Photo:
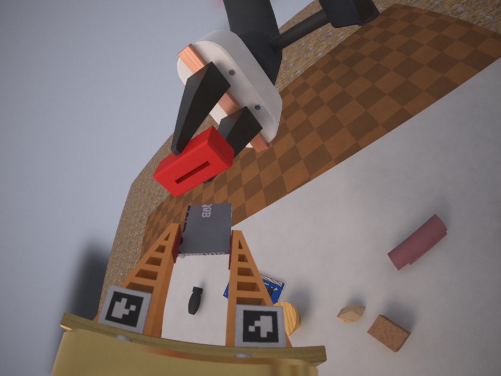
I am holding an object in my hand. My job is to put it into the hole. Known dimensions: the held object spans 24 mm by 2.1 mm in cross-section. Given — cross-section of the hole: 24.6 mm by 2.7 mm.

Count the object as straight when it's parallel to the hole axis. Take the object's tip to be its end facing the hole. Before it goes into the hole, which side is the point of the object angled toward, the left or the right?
It's angled toward the left.
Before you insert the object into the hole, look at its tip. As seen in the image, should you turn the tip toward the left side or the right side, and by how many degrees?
The right side, 2 degrees
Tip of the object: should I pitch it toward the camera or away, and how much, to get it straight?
Toward, 4°
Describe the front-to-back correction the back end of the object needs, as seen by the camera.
Leaning away from the camera
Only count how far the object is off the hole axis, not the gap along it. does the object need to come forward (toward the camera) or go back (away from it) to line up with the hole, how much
forward, 11.0 mm
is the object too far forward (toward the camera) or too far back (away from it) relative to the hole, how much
too far back, 11.0 mm
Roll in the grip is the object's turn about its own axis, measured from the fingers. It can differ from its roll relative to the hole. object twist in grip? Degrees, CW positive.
-12°
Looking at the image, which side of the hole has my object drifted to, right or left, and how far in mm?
Right, 13.9 mm
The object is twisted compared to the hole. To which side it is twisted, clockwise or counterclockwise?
Clockwise
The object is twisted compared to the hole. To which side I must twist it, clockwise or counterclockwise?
Counterclockwise
